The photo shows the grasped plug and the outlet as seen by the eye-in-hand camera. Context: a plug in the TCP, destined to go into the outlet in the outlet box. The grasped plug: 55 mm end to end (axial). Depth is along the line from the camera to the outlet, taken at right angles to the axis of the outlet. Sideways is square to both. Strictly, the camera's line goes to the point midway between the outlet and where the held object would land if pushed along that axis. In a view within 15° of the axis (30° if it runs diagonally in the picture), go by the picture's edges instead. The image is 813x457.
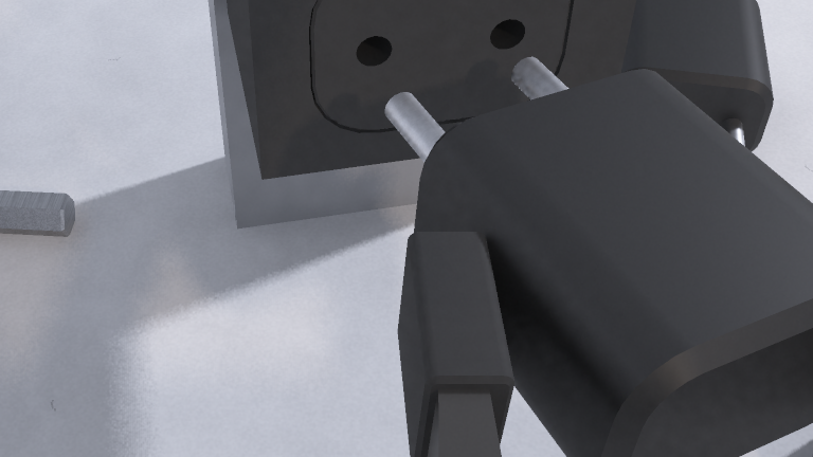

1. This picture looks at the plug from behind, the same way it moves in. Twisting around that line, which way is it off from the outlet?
Clockwise.
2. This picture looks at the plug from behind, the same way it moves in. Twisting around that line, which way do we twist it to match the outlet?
Counterclockwise.
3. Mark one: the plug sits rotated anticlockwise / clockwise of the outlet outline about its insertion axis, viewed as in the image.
clockwise
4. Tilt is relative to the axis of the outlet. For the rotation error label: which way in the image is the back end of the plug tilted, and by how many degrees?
Right, 14°
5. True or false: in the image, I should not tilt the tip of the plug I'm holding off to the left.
True
